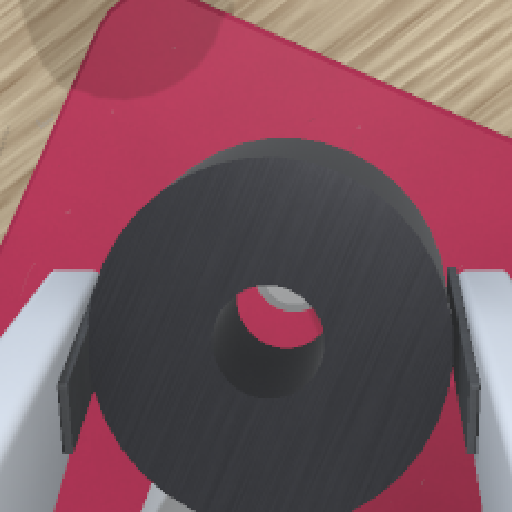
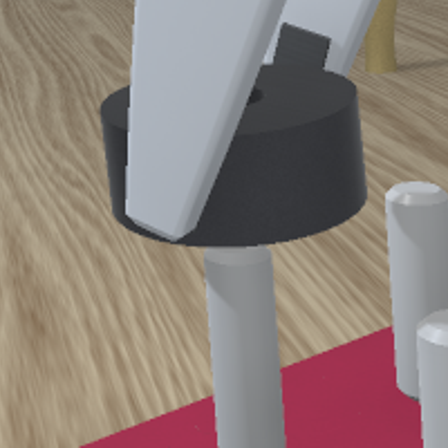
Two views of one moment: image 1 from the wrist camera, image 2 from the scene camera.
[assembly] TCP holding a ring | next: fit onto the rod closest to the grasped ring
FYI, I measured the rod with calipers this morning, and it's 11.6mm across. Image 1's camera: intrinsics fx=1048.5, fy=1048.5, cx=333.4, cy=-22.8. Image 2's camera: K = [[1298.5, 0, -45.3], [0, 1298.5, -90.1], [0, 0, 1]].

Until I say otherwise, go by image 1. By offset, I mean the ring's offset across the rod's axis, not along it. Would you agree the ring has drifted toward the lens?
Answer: No
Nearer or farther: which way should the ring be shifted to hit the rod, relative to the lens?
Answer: Nearer
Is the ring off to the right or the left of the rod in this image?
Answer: The left
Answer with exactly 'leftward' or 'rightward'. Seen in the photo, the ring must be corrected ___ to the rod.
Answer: rightward
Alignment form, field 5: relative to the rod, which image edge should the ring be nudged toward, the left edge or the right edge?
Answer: Right edge
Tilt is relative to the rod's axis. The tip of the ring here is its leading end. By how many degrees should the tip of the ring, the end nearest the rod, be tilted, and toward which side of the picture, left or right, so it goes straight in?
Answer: 4° to the left
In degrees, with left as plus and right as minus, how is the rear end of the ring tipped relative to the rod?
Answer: +4°
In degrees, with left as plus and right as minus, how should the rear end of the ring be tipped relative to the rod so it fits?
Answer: -4°
